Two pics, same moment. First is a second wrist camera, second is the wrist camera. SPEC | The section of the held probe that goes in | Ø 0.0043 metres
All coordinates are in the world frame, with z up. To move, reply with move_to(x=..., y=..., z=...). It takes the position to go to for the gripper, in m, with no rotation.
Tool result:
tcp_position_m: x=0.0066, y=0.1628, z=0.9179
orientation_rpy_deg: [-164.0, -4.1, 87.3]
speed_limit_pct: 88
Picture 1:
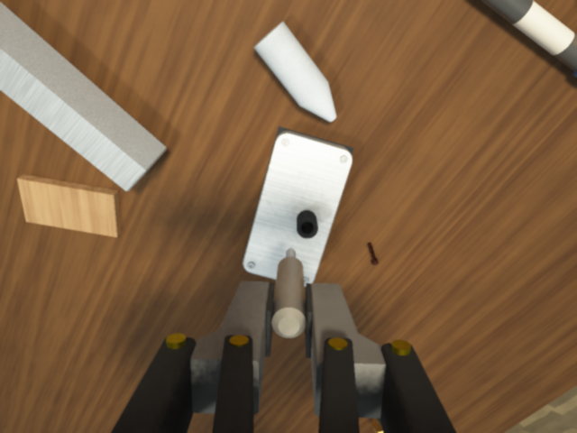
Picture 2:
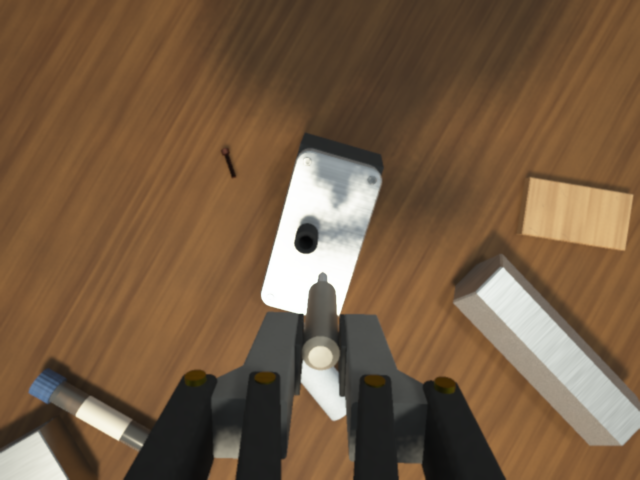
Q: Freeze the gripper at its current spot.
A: move_to(x=0.0066, y=0.1628, z=0.9179)
